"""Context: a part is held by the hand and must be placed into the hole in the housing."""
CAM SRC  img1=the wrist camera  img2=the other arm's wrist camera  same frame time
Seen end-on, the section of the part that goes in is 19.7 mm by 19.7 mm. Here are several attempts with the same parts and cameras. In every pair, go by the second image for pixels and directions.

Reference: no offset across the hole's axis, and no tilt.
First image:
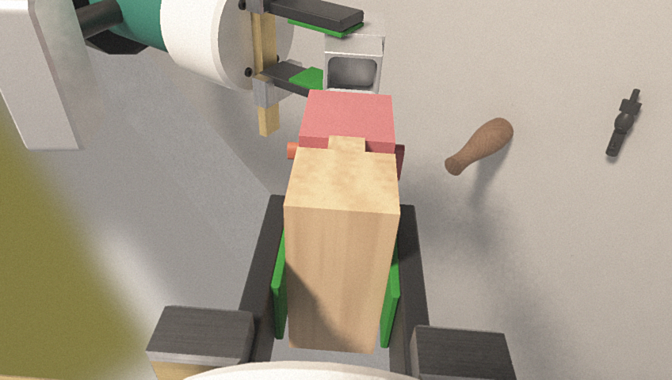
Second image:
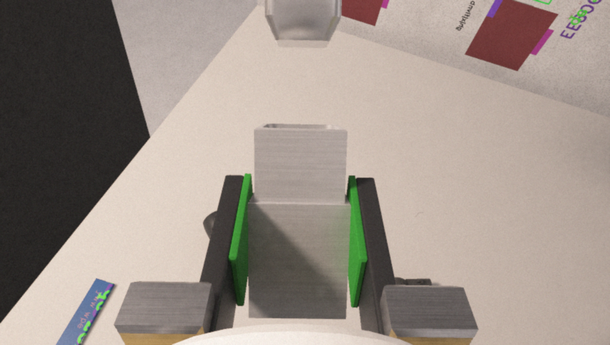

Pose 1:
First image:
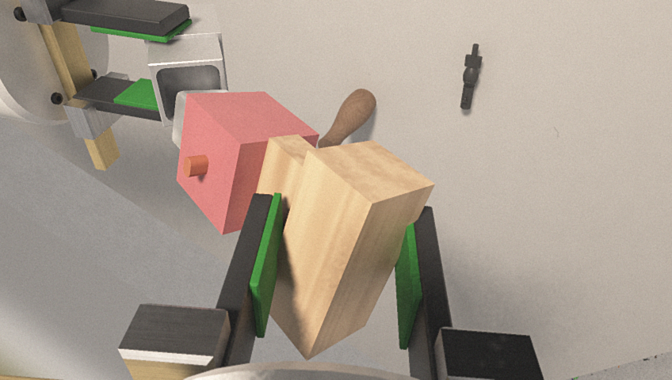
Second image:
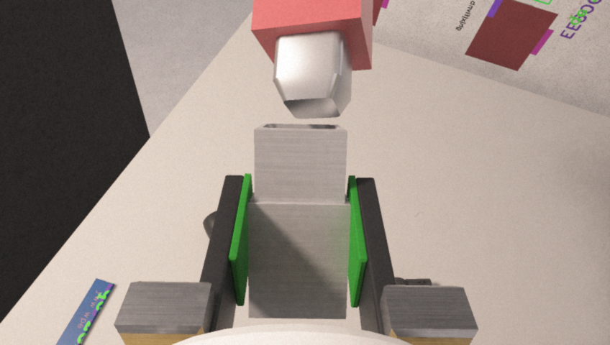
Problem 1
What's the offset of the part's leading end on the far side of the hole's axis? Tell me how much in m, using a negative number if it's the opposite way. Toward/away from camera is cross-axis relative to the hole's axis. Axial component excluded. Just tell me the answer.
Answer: 0.0000

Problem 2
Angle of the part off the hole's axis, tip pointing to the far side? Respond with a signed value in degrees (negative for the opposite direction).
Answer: -24

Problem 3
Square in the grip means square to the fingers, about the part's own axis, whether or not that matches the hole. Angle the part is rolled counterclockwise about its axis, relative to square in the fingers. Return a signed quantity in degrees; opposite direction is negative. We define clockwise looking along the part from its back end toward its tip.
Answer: -19

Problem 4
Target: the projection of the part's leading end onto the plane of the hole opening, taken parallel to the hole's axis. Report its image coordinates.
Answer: (312, 126)

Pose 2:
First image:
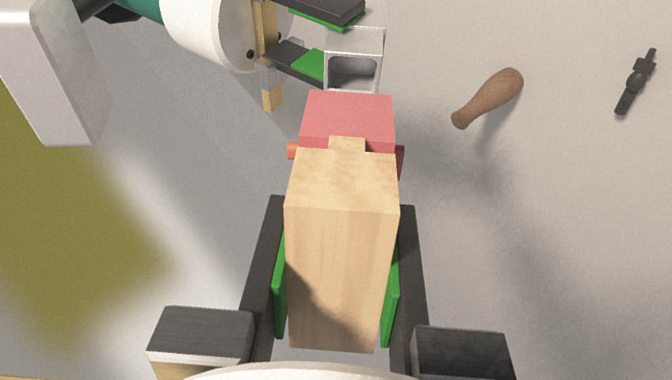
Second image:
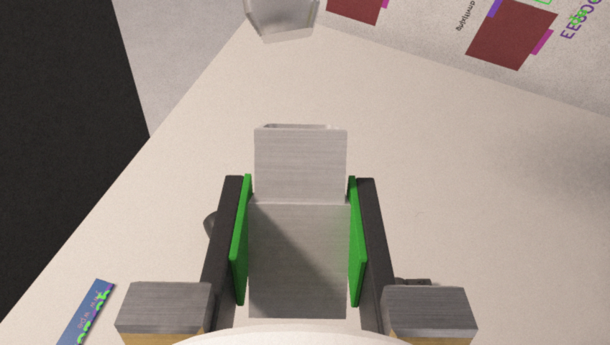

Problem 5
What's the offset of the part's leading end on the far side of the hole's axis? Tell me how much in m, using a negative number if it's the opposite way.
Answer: 0.0004

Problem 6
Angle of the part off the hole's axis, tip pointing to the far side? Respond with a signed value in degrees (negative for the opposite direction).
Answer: -1

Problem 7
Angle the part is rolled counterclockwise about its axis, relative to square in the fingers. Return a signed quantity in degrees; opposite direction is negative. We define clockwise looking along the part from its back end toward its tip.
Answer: 0

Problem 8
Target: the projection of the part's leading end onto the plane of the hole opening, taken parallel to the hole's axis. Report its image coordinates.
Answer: (286, 125)

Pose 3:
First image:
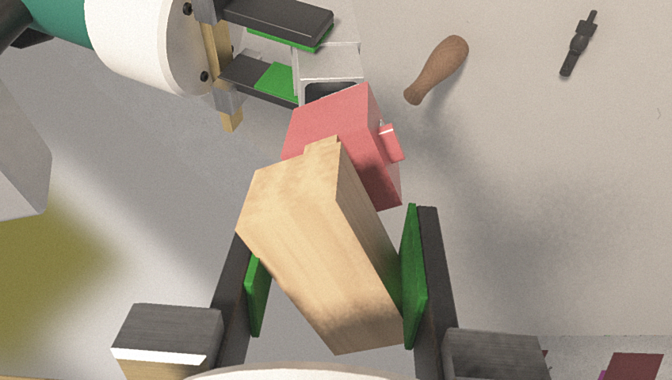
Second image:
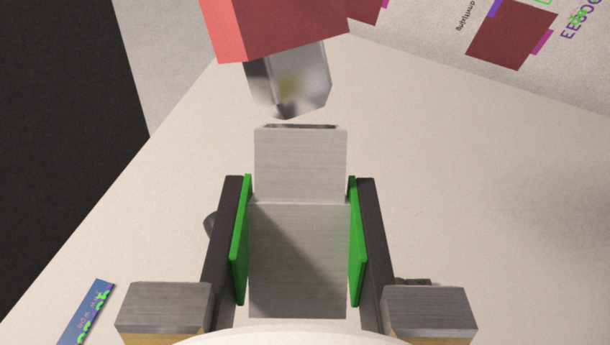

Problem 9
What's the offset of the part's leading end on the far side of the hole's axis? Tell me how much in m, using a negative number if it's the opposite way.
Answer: 0.0067

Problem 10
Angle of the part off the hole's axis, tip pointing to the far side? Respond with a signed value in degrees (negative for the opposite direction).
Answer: 11

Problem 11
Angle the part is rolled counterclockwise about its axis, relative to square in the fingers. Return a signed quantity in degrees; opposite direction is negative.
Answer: 27

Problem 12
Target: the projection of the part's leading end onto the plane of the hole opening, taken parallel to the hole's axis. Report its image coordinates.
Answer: (296, 124)

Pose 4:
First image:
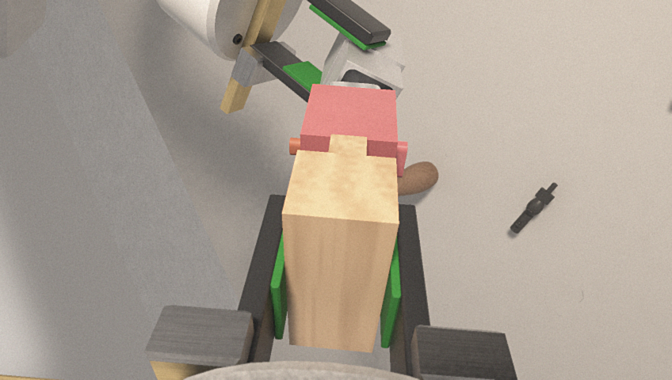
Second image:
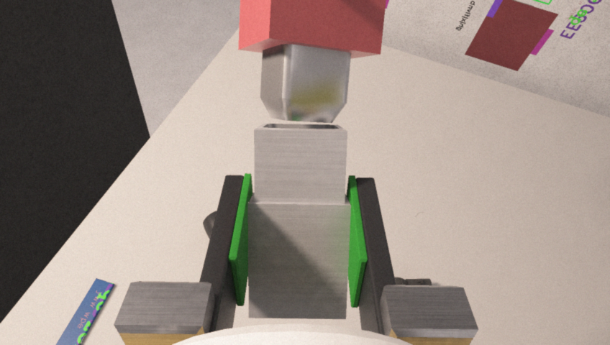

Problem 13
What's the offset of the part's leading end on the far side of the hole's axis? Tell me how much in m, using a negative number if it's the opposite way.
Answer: -0.0030

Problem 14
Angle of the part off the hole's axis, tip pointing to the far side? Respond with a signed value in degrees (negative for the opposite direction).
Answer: 0

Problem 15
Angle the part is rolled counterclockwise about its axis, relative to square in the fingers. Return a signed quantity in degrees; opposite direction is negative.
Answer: 0

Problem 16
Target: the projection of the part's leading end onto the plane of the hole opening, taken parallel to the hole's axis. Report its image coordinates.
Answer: (300, 126)
